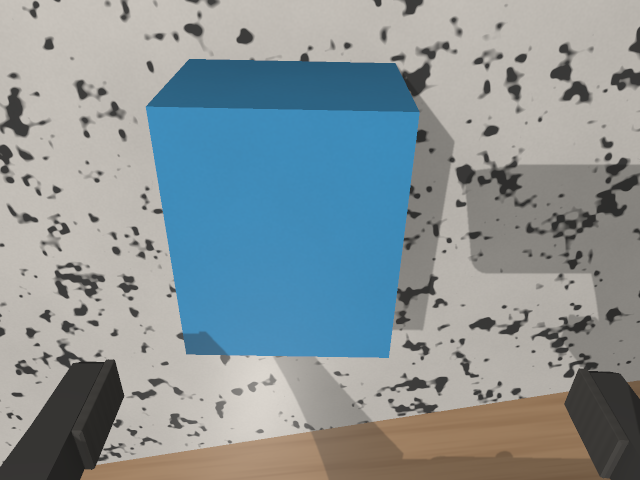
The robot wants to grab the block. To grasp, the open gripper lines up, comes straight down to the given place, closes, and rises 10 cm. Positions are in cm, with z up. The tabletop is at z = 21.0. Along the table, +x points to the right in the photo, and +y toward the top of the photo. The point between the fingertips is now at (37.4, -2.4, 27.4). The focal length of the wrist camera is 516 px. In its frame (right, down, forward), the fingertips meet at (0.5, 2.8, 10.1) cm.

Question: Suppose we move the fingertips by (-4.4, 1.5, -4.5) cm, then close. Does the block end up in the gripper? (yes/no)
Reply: no

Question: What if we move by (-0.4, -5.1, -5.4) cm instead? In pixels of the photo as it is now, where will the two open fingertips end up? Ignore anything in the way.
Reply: (191, 361) and (453, 366)

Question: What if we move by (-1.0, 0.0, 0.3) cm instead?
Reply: (62, 387) and (522, 395)

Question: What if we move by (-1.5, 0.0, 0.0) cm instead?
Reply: (45, 377) and (495, 385)
